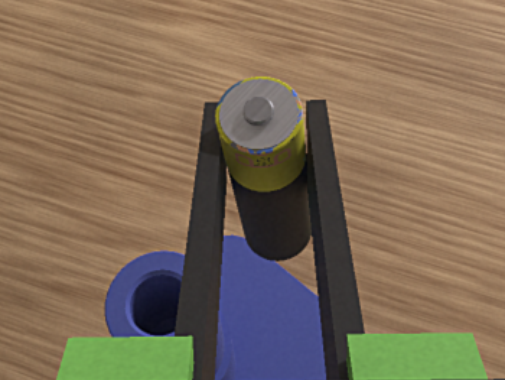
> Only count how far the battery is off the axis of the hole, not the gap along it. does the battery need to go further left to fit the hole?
yes
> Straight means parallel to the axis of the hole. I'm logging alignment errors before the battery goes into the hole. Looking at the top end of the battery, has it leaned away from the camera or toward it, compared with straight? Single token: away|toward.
toward
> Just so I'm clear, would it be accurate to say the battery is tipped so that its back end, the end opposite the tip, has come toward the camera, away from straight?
Yes
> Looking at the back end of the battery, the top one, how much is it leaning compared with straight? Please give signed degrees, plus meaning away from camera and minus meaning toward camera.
-2°
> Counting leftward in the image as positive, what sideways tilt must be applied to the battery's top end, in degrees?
-3°
